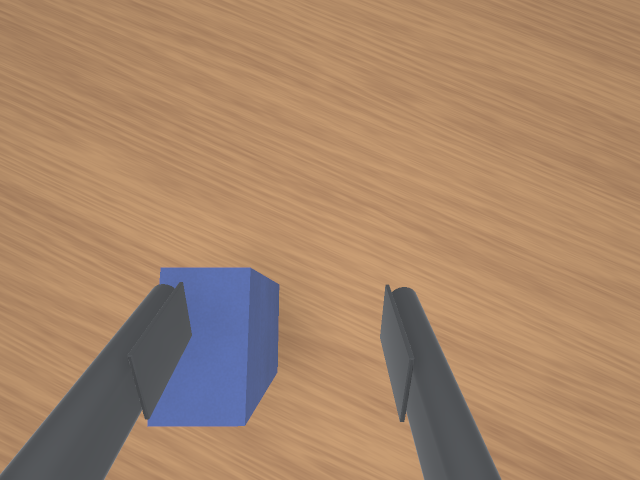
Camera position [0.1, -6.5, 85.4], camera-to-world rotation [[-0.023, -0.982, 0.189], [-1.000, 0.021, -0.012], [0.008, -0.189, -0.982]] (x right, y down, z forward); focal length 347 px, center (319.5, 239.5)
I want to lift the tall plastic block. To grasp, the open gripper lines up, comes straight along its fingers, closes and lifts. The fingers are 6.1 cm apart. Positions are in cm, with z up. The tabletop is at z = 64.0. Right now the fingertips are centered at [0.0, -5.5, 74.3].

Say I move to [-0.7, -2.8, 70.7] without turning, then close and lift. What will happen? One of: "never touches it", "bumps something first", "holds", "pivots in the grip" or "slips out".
holds

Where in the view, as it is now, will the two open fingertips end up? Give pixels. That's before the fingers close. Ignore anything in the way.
[154, 327] and [302, 329]

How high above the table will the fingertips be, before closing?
6.7 cm
